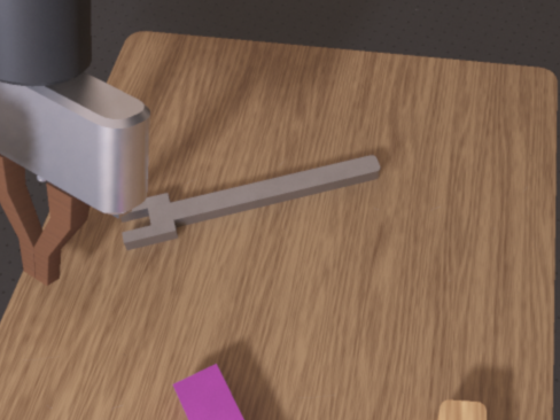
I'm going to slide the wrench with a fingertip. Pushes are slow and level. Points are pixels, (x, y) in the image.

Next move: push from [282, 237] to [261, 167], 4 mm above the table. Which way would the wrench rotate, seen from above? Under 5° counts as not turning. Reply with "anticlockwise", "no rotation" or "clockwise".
anticlockwise
